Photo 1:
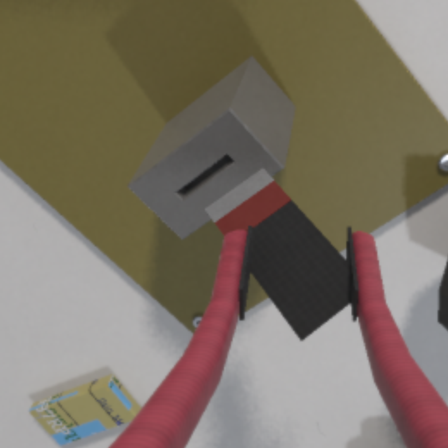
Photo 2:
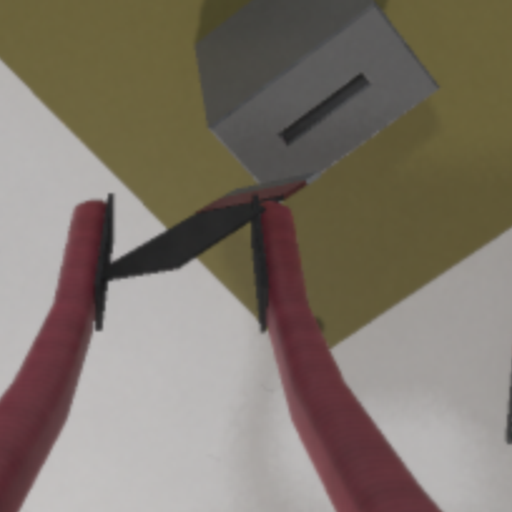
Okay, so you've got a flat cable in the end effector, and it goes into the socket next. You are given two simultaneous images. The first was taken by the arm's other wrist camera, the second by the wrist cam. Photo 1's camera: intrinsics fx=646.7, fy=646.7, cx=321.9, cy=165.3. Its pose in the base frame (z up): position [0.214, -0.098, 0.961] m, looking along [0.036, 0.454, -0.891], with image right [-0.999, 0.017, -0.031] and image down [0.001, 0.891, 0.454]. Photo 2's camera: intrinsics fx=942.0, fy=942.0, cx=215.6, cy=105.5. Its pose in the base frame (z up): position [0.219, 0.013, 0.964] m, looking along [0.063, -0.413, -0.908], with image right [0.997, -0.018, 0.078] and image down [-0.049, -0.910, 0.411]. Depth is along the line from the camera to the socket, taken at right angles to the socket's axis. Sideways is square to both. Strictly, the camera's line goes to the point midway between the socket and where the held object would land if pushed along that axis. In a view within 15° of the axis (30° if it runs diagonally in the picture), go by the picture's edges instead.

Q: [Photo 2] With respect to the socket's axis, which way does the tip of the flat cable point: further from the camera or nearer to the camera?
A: further
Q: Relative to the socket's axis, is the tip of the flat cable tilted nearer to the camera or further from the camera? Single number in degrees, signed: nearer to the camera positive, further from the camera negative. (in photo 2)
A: -23
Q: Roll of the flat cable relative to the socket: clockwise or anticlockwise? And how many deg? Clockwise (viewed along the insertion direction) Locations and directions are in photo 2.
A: clockwise, 16°
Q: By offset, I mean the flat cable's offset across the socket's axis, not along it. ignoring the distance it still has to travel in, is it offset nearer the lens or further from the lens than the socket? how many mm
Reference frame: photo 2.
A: further from the lens, 1.3 mm
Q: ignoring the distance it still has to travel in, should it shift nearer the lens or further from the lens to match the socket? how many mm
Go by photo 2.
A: nearer the lens, 1.3 mm
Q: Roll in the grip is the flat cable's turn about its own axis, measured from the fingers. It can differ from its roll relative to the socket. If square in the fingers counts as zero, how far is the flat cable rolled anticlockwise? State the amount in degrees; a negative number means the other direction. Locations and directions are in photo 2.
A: 22
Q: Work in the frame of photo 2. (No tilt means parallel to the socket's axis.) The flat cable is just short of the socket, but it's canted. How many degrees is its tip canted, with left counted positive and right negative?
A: -28°
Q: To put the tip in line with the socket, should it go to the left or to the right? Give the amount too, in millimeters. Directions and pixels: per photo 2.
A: right, 9.0 mm
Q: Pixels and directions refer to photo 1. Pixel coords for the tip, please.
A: (234, 189)
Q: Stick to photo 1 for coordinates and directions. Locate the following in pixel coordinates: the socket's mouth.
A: (204, 178)
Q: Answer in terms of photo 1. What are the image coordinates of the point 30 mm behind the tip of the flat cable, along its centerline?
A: (327, 303)
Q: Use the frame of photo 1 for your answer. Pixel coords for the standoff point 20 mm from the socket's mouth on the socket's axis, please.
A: (181, 234)
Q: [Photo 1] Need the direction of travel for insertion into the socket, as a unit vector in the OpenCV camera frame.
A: [0.03, -0.45, 0.89]
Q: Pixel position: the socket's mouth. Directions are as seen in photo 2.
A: (324, 109)
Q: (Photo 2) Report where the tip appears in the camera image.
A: (276, 182)
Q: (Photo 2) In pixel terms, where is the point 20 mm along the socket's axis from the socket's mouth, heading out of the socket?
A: (356, 181)
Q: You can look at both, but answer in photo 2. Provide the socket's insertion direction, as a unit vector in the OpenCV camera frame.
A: [-0.08, -0.41, 0.91]
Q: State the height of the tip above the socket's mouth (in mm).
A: 12.0 mm
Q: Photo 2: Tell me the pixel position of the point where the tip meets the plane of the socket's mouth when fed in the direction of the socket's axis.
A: (264, 139)
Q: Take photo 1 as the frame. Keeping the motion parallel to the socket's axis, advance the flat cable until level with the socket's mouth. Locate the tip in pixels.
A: (244, 159)
